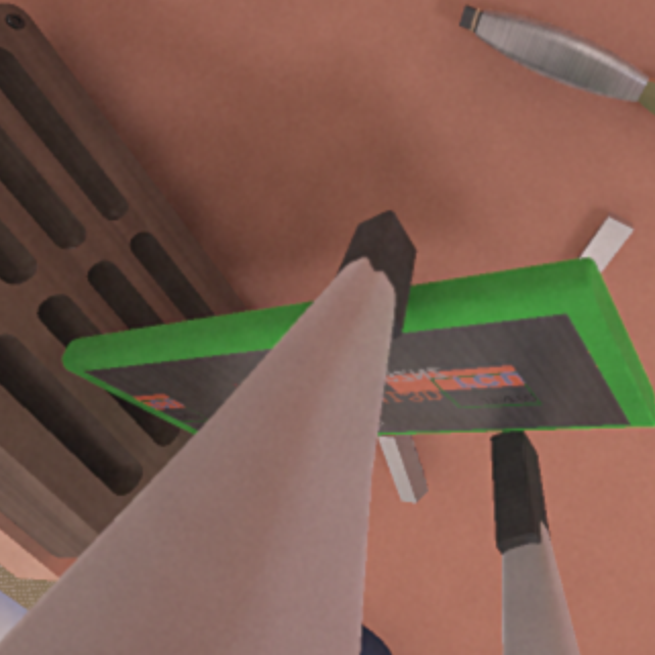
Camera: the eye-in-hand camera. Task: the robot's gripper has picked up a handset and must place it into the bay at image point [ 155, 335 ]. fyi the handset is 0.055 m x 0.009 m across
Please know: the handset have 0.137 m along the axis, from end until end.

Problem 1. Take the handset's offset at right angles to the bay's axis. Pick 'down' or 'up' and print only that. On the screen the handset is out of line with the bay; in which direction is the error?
down

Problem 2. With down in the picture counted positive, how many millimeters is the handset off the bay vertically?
17 mm

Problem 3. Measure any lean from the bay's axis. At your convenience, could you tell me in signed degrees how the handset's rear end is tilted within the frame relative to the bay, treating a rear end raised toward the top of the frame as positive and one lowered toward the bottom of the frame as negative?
-3°

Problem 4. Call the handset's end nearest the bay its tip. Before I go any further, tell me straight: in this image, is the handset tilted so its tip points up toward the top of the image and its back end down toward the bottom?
Yes

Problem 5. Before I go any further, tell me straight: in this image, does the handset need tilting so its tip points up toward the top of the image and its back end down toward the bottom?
No

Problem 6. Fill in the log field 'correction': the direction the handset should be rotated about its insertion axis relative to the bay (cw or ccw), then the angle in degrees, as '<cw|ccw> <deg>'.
cw 19

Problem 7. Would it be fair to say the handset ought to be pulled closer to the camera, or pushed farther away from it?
pushed

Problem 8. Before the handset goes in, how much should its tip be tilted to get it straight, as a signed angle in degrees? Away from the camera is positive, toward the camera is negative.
+2°

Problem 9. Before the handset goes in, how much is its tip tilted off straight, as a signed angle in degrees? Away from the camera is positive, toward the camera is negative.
-2°

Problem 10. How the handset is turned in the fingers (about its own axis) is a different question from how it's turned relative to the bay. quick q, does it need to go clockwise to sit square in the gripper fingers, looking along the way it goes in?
yes

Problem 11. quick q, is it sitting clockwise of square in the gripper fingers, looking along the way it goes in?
no

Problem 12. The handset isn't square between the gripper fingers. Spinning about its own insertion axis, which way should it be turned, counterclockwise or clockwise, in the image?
clockwise
